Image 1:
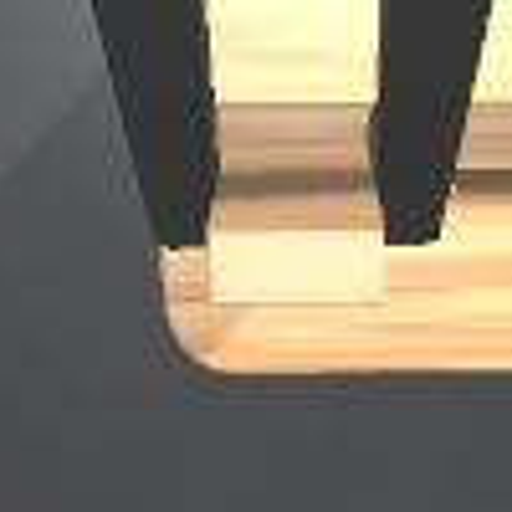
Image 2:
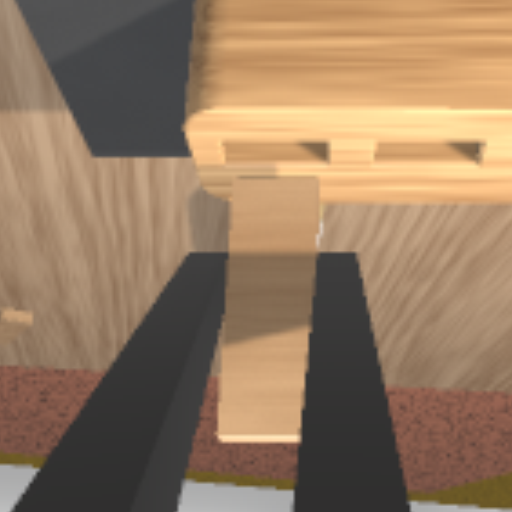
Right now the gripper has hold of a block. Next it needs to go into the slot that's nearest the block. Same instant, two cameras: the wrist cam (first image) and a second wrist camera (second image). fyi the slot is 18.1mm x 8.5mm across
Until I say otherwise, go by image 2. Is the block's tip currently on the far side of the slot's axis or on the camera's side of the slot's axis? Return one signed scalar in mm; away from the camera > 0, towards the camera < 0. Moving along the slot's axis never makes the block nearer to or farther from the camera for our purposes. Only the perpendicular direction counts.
+0.5
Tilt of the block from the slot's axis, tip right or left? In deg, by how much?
0 degrees
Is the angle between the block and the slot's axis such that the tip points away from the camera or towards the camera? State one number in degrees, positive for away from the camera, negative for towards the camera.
0
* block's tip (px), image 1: (296, 177)
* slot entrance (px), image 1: (291, 162)
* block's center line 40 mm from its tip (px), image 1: (296, 260)
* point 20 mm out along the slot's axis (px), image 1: (291, 197)
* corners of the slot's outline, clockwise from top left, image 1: (205, 112), (376, 110), (374, 210), (209, 212)
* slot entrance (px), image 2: (274, 154)
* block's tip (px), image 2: (276, 183)
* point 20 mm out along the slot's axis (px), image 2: (270, 262)
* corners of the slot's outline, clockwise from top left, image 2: (220, 142), (326, 142), (327, 165), (225, 165)
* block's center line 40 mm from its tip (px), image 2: (267, 419)
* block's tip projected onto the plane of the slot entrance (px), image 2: (277, 155)
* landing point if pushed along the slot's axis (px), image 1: (296, 168)
